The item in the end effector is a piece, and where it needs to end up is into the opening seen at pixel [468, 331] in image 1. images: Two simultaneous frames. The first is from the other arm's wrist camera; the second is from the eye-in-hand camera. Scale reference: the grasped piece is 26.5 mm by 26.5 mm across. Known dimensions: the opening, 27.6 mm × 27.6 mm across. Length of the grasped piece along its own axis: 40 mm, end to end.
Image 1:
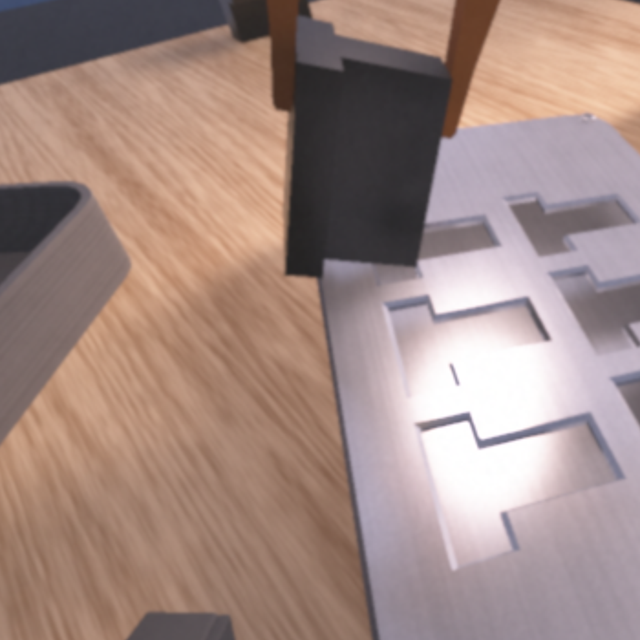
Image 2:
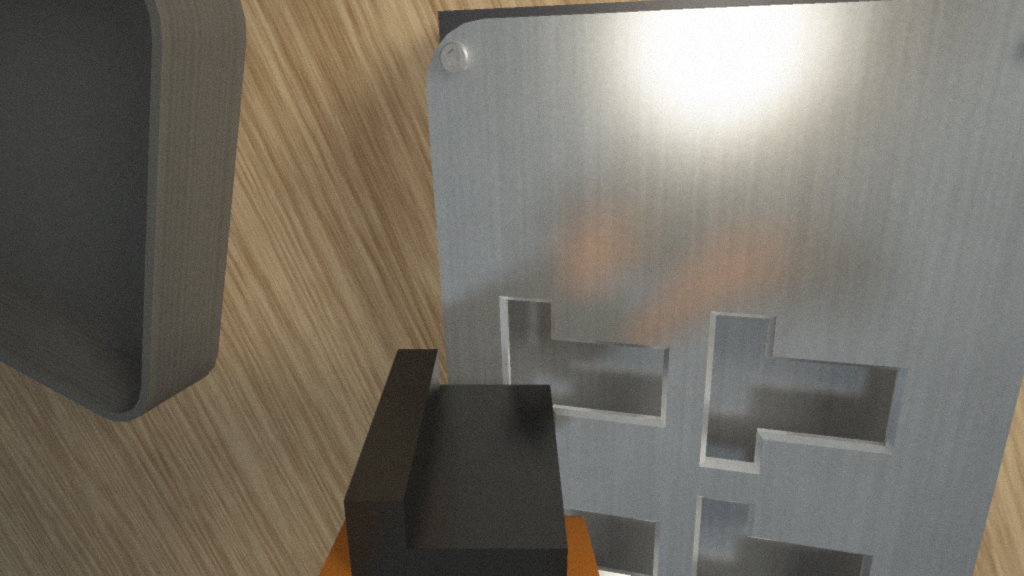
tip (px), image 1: (350, 246)
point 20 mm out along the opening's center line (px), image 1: (460, 243)
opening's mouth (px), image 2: (581, 542)
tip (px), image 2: (475, 415)
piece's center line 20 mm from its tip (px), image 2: (469, 485)
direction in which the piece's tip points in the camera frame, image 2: [0.00, -0.36, 0.93]
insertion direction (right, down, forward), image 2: [0.28, -0.34, 0.90]
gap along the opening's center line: 5.5 mm
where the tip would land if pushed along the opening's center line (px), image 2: (485, 400)
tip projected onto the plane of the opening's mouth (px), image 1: (355, 268)
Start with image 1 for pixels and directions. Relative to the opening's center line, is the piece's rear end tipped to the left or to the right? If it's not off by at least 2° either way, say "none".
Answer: right
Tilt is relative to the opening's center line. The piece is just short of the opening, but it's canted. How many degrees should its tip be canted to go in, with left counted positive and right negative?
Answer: -16°
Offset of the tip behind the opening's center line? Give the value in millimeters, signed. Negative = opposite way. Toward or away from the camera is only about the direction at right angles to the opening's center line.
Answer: 27.5
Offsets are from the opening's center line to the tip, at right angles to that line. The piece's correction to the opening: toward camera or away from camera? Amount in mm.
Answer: Toward camera, 27.5 mm.
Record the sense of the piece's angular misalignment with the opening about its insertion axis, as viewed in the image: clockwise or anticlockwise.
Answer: clockwise
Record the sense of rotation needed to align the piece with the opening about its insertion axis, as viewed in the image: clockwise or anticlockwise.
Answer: anticlockwise
